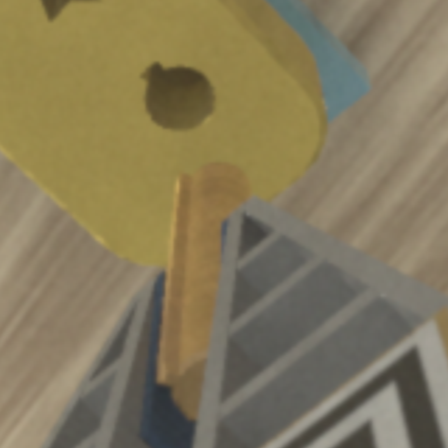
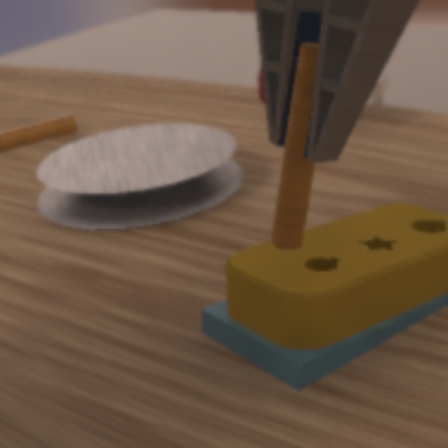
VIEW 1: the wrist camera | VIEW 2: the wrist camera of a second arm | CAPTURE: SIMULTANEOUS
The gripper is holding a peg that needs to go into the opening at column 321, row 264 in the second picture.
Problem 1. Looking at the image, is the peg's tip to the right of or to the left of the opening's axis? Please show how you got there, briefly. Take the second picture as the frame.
Tip at [286, 244], opening at [321, 264]
Gap along the axis ≈ 7.8 mm
Pushed straight in, it lands at [286, 271]
Its miss has a component of 35.3 px to the left
Scale that way ≈ 3.66 px/mm
Offset = 35.3 / 3.66 = 9.6 mm
Answer: Left
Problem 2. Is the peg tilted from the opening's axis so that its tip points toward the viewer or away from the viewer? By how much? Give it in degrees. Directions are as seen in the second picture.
Toward, 1°
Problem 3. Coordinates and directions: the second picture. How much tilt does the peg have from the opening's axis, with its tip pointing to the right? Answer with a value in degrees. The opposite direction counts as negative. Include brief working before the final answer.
Tip at [286, 244]
50 mm back along its center line: [315, 59]
If it were straight, that would be at [288, 58]
The difference has a component of 27.6 px to the right
At about 4.04 px/mm, that's 27.6 / 4.04 = 6.8 mm
Its rear end leans asin(6.8 / 50) = 8° that way, so its tip points to the left
Answer: -8
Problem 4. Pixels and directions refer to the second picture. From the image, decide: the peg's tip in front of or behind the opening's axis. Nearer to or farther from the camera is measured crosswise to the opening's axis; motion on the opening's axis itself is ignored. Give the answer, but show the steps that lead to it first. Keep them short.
The second picture: tip at [286, 244], opening at [321, 264]
The first picture: tip at [219, 191], opening at [179, 99]
Let g be the gap along the axis, d the offset away from the second picture's camera, and s the offset to the right in the second picture
s ≈ -9.7 mm
In the second picture it looks 5.0 mm out along the axis: 0.92 g + 0.4 d + 0.01 s = 5.0
In the first picture it looks 5.5 mm across the axis (right is positive): -1.0 d - 0.03 s = 5.5
Solving: g = 7.8 mm, d = -5.2 mm
Answer: In front
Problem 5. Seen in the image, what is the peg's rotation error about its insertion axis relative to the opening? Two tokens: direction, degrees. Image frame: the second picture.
anticlockwise 30
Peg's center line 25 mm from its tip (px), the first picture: [218, 268]
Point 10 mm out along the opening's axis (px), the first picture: [178, 132]
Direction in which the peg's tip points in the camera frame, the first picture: [-0.02, -0.34, 0.94]
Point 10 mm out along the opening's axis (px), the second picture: [322, 230]
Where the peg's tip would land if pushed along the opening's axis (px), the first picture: [218, 163]
